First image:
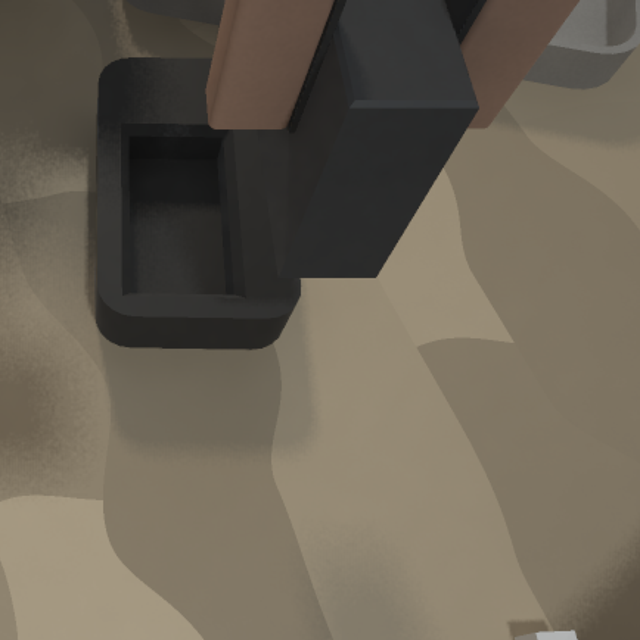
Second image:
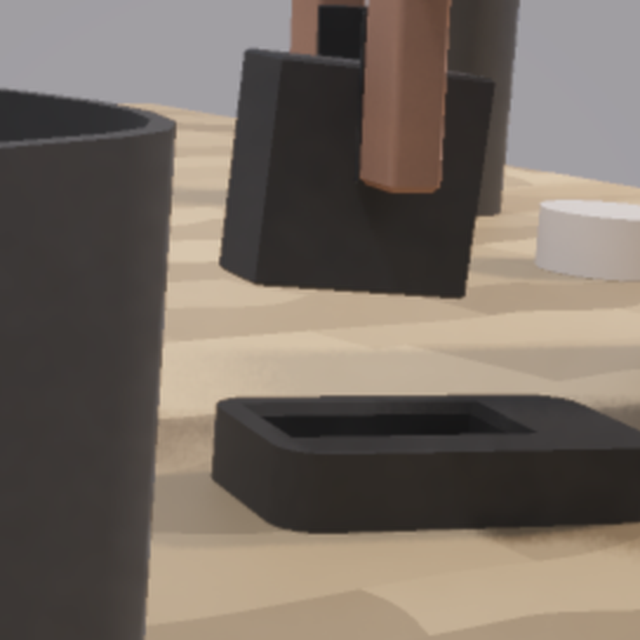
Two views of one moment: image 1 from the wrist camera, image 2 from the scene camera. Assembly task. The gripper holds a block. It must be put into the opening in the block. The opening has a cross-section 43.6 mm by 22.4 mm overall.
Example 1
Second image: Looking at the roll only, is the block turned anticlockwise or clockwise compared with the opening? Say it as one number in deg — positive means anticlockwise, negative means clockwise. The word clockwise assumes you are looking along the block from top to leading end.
1
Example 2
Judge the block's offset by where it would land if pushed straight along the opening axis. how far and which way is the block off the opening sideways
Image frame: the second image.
9.9 mm left
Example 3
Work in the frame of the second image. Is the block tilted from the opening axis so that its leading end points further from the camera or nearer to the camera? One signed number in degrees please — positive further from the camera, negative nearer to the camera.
-1
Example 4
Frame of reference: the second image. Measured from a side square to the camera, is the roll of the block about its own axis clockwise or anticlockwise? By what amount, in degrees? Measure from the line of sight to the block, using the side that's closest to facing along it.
25 deg anticlockwise
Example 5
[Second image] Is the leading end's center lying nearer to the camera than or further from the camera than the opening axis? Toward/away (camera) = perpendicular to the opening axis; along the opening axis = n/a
Nearer
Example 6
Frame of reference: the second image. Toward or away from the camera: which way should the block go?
Away from the camera
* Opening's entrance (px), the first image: [180, 205]
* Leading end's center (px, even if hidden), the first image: [310, 195]
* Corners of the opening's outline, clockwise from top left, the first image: [129, 129], [224, 131], [236, 289], [131, 288]
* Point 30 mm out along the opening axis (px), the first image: [202, 101]
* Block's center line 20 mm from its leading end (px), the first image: [348, 104]
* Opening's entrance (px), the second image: [388, 418]
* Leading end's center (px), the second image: [341, 284]
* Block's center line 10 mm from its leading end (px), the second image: [349, 225]
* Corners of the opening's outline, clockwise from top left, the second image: [253, 405], [470, 403], [524, 430], [298, 434]
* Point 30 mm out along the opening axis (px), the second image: [401, 253]
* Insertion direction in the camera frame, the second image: [-0.07, 0.98, 0.19]
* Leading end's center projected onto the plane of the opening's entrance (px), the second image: [328, 445]
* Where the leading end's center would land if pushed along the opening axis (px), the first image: [272, 280]
